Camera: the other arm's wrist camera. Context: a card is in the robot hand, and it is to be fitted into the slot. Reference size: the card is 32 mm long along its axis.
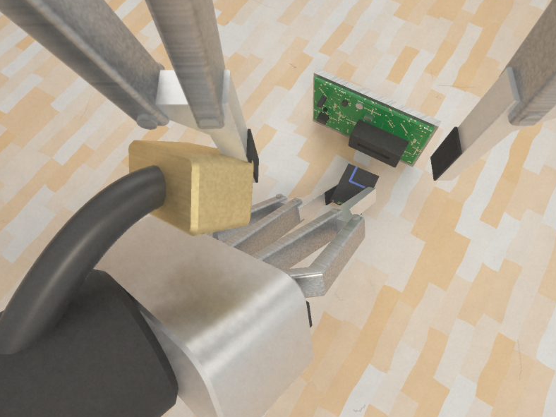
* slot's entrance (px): (373, 151)
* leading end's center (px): (363, 170)
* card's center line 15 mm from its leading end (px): (355, 187)
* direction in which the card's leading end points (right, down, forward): [0.45, -0.85, 0.28]
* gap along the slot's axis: 13.9 mm
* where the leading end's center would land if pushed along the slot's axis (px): (371, 155)
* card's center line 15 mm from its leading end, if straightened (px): (354, 186)
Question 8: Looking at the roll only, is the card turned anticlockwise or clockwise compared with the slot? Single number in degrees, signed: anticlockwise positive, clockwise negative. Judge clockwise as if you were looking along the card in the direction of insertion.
1.4
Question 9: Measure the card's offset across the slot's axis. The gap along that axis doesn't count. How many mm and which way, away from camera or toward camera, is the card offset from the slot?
5.7 mm away from the camera.
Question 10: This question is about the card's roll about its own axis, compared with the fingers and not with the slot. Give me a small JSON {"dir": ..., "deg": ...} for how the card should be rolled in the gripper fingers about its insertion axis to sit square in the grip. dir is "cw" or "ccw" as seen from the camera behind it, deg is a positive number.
{"dir": "ccw", "deg": 29.1}
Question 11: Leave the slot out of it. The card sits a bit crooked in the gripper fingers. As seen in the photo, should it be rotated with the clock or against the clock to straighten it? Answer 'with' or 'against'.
against
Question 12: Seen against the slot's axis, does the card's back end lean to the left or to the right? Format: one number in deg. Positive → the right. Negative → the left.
2.5
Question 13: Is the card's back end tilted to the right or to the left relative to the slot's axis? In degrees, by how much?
2.5 deg right
